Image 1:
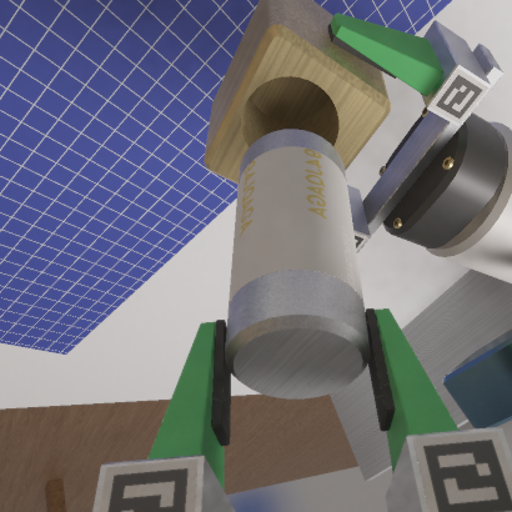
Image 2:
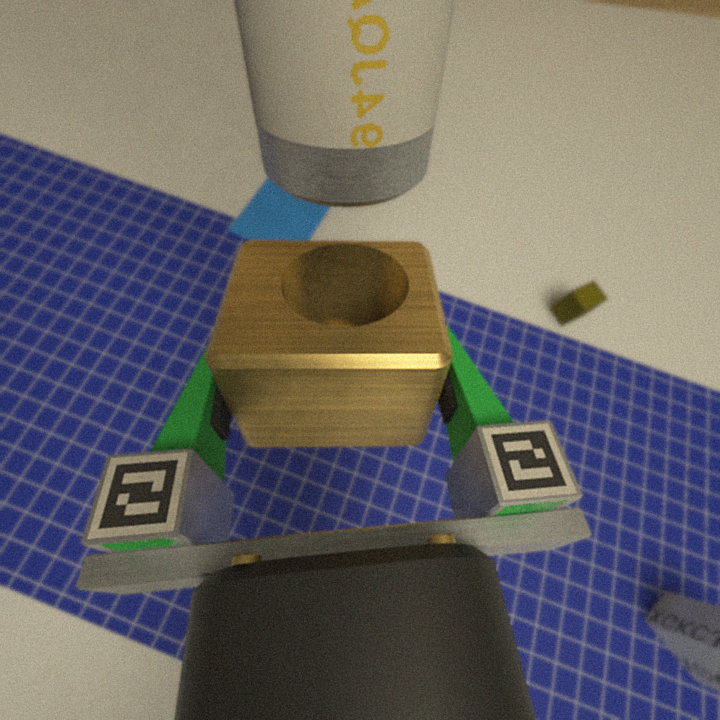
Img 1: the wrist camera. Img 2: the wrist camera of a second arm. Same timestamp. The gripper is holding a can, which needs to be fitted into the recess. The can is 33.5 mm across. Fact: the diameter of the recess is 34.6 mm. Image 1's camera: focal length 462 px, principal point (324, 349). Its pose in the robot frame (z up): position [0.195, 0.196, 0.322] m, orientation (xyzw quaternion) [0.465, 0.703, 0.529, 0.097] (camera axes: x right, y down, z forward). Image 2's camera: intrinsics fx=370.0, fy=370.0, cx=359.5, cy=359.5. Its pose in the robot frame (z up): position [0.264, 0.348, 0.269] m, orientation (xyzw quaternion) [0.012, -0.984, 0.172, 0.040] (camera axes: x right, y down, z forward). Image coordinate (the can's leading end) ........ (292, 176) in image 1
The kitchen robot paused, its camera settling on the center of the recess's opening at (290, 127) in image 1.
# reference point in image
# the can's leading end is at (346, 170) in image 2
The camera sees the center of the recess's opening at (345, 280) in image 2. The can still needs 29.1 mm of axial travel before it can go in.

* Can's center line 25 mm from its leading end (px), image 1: (294, 228)
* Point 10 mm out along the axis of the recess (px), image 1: (291, 143)
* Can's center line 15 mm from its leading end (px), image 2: (345, 84)
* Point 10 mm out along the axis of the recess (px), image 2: (344, 249)
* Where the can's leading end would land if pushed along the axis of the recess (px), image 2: (347, 280)
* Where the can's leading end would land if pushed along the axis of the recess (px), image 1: (291, 126)

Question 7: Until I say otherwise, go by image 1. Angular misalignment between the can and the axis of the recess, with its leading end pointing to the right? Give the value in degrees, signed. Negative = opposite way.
0

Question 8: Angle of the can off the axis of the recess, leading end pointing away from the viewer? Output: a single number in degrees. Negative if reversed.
0
